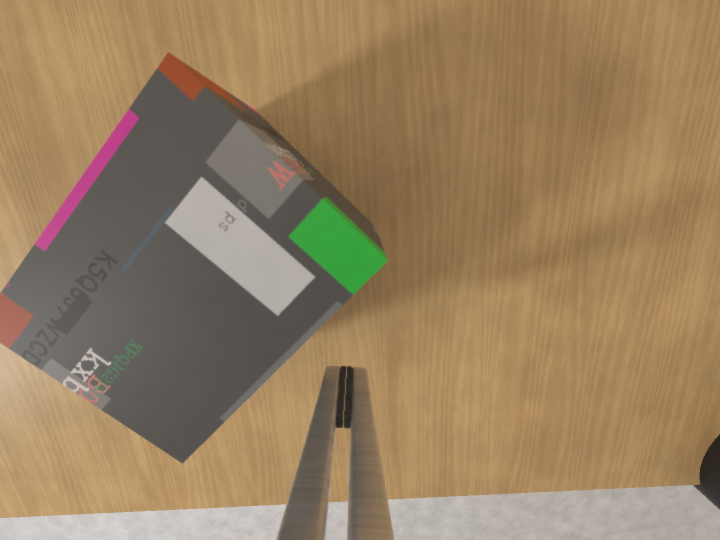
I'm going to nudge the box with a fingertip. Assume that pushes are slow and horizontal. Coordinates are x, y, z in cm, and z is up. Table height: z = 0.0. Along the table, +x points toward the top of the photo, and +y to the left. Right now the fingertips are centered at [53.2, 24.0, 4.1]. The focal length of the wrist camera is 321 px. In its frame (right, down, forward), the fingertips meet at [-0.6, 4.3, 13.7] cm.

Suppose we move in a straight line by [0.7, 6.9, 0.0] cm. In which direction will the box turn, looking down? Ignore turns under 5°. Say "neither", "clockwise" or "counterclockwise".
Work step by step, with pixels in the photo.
The push goes from [346, 371] to [181, 356].
In the photo, it goes mostly left.
The center of mass is at [223, 265]. Projected to the push's height, it's at [217, 268].
The push's line passes below the center of mass.
Pushing left, below the center of mass, turns it clockwise.
Answer: clockwise

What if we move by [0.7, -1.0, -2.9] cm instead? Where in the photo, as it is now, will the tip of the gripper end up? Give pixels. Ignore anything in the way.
[367, 325]
